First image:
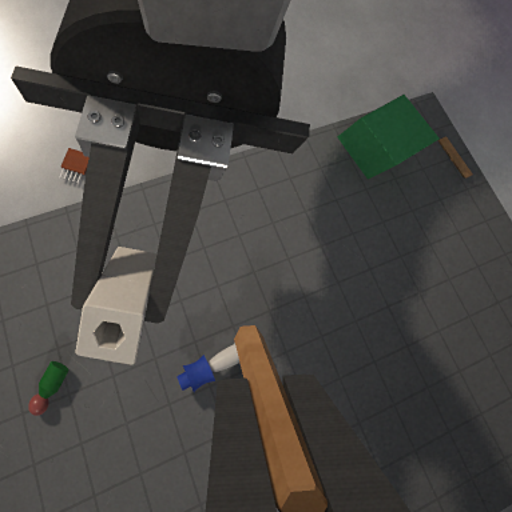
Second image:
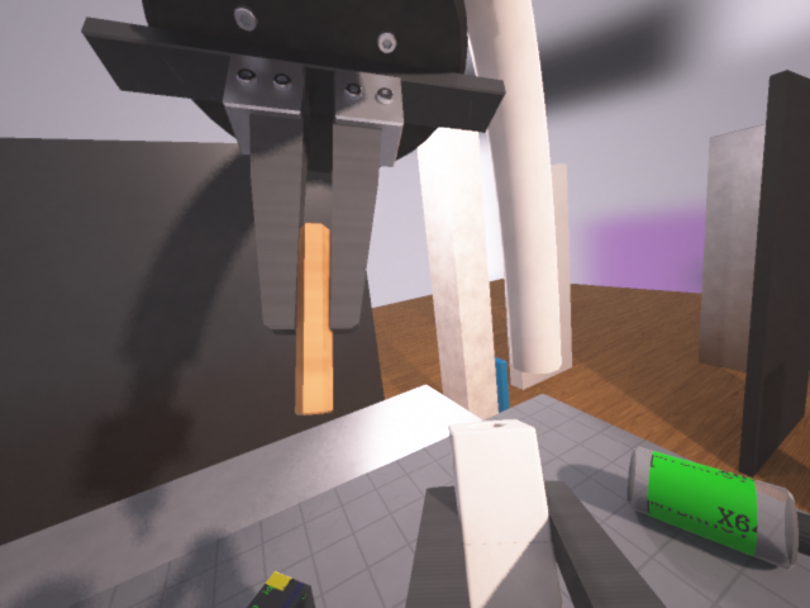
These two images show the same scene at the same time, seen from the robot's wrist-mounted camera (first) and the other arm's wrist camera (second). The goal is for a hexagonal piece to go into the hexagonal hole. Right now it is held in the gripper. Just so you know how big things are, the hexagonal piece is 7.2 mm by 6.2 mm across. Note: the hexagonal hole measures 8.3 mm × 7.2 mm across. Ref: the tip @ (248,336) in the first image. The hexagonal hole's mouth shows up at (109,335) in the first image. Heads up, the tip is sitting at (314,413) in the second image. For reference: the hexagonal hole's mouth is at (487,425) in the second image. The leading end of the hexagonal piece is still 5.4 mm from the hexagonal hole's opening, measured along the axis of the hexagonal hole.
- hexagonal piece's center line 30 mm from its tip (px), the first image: (283,444)
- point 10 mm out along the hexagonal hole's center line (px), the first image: (100,360)
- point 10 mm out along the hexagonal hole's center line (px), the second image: (481,377)
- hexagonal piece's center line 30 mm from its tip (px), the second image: (314,268)
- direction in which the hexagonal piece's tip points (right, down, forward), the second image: [0.07, 0.96, -0.26]
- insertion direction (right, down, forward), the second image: [0.07, 0.96, -0.26]
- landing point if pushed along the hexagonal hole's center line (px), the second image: (314,443)
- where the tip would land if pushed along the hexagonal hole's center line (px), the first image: (244,324)
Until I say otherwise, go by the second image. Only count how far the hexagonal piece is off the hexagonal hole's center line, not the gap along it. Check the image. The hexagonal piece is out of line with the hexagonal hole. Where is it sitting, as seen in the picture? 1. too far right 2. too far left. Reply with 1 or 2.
2
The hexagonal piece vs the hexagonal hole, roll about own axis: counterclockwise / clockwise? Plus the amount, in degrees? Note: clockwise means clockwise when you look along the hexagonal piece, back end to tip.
counterclockwise, 16.1°
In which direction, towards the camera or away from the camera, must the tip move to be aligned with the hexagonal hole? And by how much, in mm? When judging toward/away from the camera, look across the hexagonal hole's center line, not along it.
away, 6.4 mm
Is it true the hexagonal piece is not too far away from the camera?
Yes
